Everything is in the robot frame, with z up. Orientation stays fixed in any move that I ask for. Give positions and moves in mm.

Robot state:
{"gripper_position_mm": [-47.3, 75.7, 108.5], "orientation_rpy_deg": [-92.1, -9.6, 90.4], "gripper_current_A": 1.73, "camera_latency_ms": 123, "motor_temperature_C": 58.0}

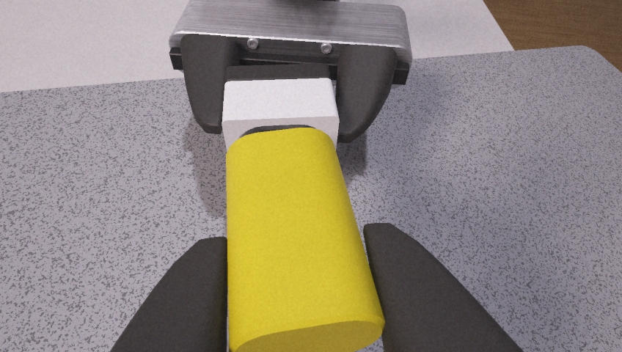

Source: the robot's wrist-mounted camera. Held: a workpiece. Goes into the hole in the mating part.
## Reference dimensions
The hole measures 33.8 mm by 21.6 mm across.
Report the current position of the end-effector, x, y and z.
[-47.3, 75.7, 108.5]
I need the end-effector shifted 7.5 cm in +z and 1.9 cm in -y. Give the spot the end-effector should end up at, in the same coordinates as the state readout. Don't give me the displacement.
[-47.3, 56.7, 183.5]
